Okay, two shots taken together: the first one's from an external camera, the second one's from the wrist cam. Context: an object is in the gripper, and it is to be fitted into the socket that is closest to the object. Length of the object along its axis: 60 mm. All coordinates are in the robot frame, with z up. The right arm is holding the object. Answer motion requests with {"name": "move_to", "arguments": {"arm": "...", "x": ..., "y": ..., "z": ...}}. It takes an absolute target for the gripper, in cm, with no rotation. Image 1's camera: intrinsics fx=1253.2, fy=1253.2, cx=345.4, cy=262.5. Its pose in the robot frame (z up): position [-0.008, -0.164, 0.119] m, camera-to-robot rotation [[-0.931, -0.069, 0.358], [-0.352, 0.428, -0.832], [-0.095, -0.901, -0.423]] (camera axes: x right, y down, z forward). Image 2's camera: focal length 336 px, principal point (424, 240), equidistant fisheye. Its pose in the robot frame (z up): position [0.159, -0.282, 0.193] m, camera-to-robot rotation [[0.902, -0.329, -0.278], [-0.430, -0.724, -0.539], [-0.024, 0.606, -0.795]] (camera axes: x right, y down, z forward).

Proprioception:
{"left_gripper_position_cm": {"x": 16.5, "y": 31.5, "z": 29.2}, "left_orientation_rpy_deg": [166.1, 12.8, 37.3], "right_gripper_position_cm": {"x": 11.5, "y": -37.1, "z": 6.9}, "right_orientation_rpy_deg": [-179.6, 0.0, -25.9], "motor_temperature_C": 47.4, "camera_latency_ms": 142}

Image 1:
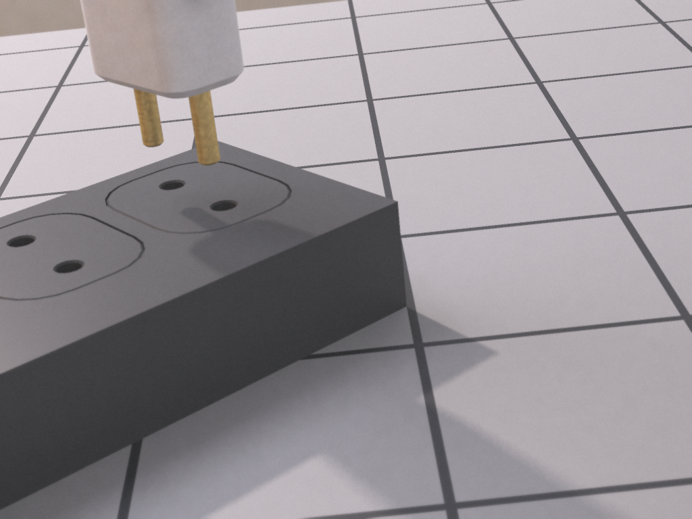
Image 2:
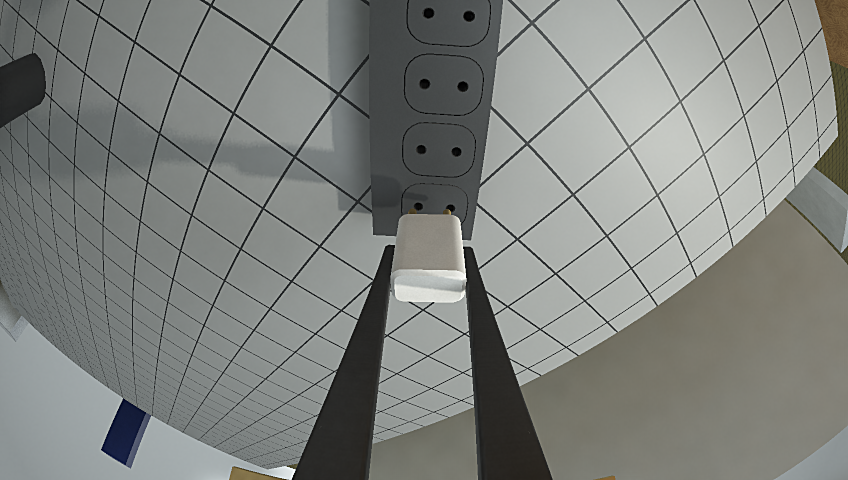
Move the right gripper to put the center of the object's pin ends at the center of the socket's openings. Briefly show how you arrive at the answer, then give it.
Now at {"x": 11.5, "y": -37.1, "z": 6.9}
Move by {"x": 0.1, "y": -0.5, "z": -1.1}
x: 11.5 + 0.1 = 11.6
y: -37.1 - 0.5 = -37.6
z: 6.9 - 1.1 = 5.8
=> {"name": "move_to", "arguments": {"arm": "right", "x": 11.6, "y": -37.6, "z": 5.8}}
